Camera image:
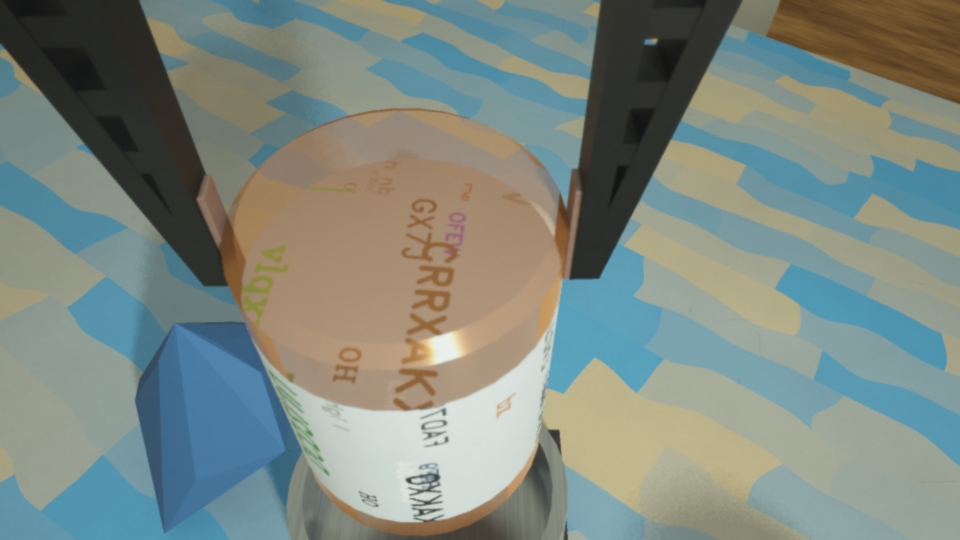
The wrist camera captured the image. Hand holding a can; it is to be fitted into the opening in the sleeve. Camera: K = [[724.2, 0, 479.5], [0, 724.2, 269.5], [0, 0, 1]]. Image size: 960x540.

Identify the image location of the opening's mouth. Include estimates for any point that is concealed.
x=428, y=484
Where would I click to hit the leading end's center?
x=423, y=422
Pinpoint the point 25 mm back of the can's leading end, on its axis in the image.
x=413, y=349
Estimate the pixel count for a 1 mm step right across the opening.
5.0
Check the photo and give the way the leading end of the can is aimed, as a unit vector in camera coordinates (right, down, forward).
[0.00, 0.62, 0.78]
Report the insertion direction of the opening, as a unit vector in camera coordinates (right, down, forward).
[0.02, 0.73, 0.68]
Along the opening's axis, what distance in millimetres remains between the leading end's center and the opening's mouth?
19.3 mm
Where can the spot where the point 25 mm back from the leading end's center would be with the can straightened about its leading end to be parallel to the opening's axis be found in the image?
x=413, y=330
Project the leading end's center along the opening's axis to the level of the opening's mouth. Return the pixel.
x=430, y=478
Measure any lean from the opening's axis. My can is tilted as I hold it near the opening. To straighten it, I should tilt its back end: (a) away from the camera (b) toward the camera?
a
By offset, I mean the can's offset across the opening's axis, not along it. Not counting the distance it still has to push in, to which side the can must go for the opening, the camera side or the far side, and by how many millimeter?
To the camera side, 1.3 mm.
